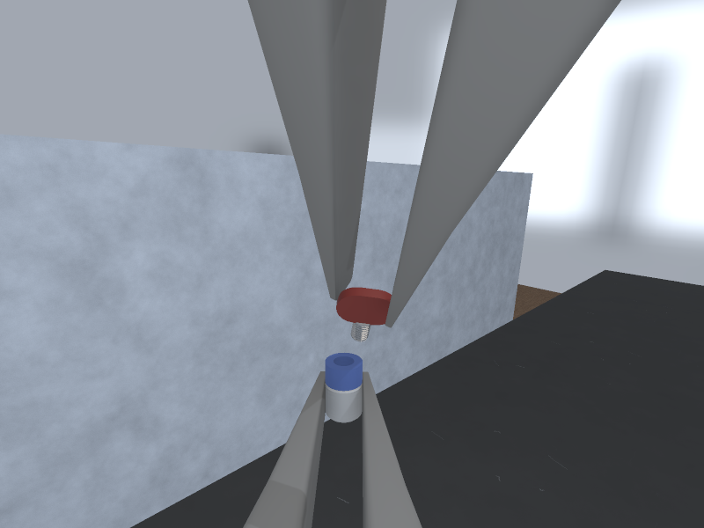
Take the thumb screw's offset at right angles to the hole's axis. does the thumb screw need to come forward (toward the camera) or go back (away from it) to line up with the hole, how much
forward, 14.5 mm

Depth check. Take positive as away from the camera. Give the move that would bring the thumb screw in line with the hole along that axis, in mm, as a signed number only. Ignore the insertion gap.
-14.5

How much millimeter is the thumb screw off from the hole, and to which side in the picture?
6.6 mm to the right

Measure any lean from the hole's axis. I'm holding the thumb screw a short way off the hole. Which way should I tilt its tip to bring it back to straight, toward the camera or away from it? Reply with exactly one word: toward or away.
toward

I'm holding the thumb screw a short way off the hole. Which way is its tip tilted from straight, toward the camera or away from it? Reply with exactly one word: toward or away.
away

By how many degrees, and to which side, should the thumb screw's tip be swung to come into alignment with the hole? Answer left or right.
7 degrees, right
